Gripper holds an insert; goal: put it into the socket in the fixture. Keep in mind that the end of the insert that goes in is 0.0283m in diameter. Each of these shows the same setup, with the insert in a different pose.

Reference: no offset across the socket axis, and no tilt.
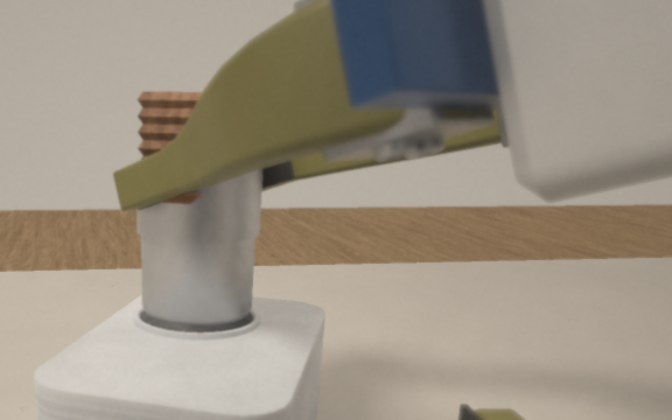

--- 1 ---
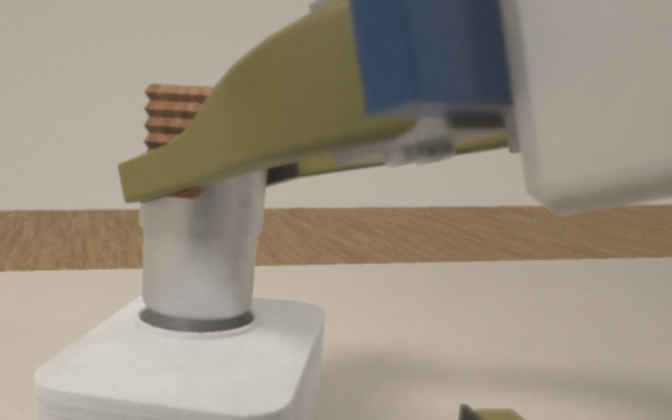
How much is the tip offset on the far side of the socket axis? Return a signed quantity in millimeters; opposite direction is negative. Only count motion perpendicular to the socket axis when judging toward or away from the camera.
0.3
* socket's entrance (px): (196, 314)
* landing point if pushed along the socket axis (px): (196, 313)

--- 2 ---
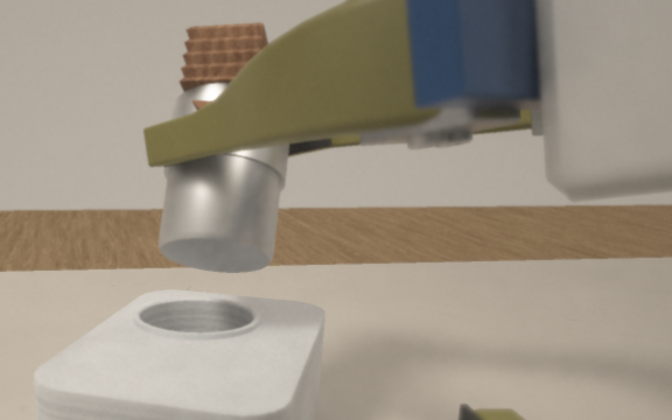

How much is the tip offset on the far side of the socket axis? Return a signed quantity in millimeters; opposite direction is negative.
-4.4
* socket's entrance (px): (196, 314)
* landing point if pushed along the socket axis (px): (213, 319)

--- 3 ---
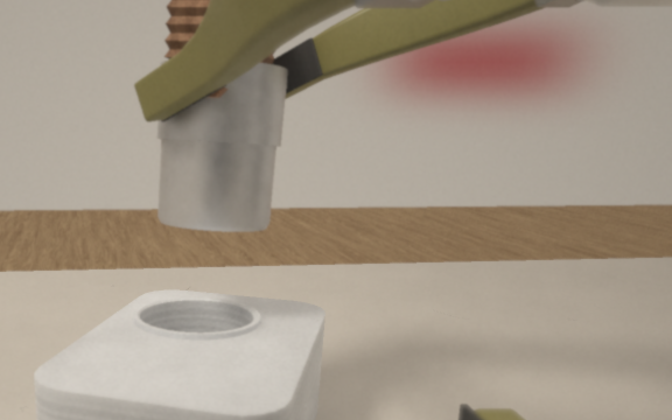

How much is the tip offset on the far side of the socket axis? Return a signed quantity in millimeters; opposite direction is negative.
4.2
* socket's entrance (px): (196, 314)
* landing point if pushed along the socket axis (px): (211, 309)

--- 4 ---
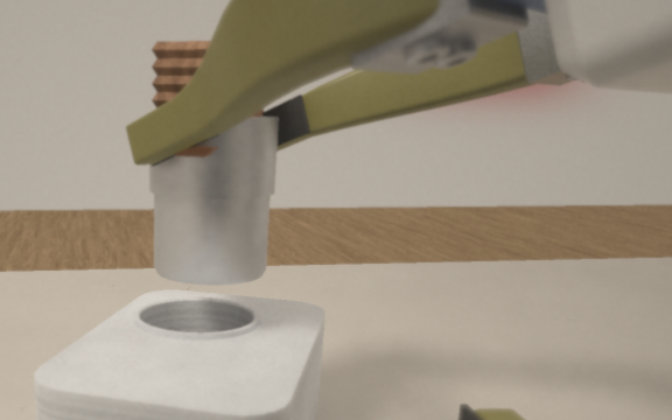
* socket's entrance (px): (196, 314)
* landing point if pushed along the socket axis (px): (208, 314)

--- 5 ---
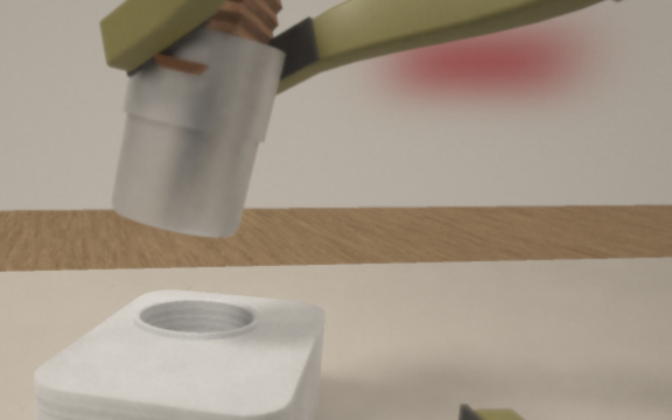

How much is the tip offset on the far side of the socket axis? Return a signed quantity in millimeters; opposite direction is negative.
-19.6
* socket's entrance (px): (196, 314)
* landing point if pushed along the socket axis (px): (173, 338)
